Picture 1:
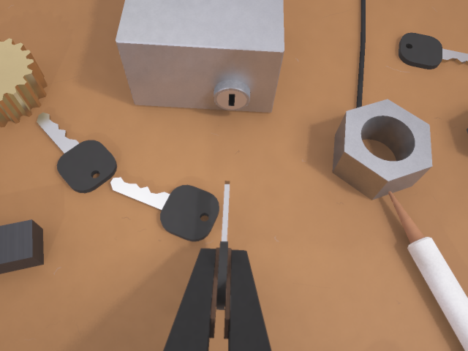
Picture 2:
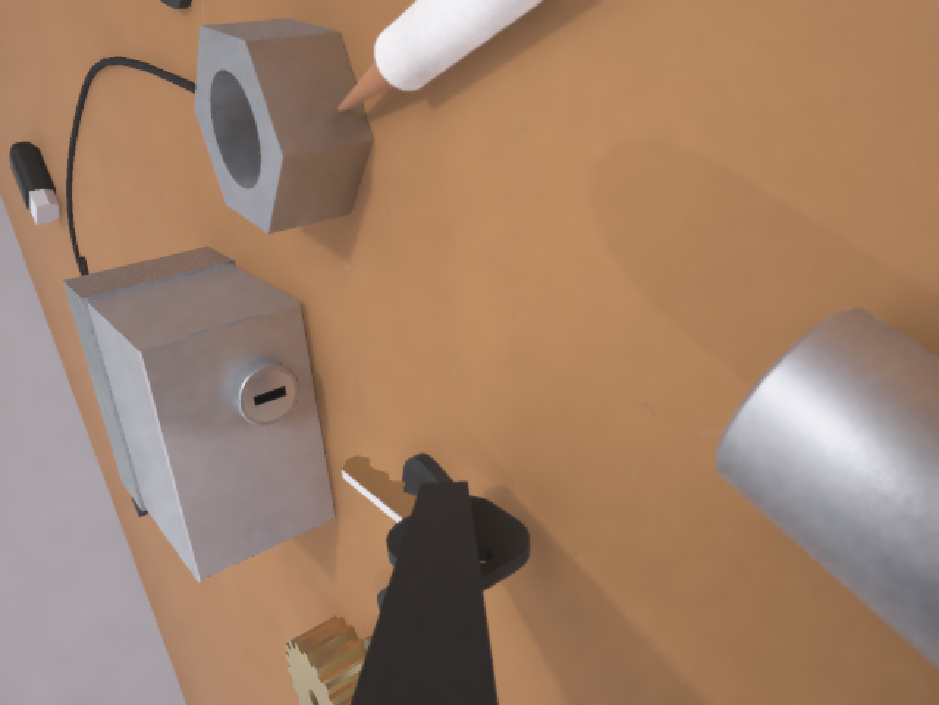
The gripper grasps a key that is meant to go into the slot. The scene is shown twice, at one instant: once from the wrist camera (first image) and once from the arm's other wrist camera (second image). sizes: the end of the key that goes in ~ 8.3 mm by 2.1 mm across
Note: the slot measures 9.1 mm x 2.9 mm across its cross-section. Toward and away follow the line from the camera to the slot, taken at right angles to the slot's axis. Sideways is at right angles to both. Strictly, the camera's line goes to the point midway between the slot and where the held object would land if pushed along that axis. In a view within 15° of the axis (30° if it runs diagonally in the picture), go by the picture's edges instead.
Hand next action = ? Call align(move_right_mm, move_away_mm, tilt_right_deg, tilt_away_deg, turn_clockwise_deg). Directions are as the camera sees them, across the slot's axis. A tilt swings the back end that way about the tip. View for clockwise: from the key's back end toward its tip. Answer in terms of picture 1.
align(0.0, 0.4, 0, 0, 0)
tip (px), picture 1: (227,182)
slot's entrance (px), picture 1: (231,100)
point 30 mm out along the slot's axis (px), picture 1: (228,154)
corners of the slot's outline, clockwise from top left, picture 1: (228,93), (235,94), (234,106), (228,105)
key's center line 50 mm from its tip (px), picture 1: (220,303)
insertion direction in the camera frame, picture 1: [0.04, -0.89, 0.46]
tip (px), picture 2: (351,461)
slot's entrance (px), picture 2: (270,396)
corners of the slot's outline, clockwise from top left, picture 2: (253,396), (285,385), (286,395), (255,406)
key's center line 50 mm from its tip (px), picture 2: (492,571)
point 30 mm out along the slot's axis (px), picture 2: (323,437)
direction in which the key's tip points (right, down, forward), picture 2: [-0.61, -0.29, 0.73]
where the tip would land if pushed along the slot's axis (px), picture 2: (268,396)
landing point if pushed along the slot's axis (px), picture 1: (231,99)
